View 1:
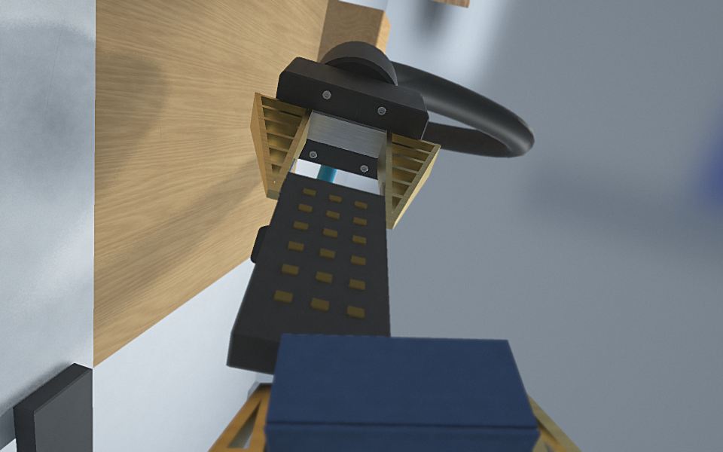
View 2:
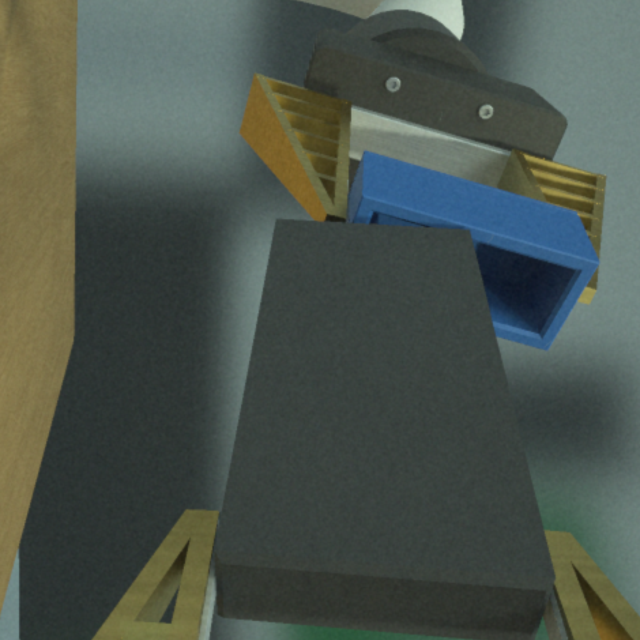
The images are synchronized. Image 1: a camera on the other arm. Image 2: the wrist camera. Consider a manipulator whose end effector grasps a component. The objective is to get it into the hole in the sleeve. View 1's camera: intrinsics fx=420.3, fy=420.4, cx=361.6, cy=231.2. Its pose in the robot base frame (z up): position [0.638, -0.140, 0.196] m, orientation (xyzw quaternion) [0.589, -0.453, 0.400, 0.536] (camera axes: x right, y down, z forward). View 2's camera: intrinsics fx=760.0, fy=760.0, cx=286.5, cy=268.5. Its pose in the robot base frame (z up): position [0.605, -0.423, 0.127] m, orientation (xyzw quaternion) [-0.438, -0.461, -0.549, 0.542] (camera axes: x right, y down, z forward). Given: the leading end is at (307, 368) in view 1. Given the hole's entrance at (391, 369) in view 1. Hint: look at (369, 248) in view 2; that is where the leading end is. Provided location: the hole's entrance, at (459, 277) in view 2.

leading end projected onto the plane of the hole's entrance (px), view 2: (369, 246)

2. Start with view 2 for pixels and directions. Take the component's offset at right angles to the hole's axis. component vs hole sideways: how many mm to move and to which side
20 mm, right

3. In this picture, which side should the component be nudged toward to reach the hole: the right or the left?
It should be nudged toward the right.
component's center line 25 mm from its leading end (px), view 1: (317, 302)
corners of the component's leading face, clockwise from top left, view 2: (281, 220), (463, 231), (455, 275), (280, 264)
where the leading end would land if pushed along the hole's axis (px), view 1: (307, 370)

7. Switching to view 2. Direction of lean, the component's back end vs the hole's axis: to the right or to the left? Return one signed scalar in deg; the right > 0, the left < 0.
1.3
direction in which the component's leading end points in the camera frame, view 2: [0.08, -0.54, 0.84]

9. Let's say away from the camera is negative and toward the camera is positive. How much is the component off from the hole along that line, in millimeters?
+10 mm

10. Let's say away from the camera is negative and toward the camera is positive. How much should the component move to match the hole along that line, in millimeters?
-10 mm
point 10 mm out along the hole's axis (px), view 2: (463, 301)
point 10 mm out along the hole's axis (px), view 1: (389, 339)

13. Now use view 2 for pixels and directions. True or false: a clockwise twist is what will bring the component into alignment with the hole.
True
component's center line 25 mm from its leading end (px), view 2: (371, 311)

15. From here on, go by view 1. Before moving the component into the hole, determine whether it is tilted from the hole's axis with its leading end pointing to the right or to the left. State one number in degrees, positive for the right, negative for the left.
-1.4
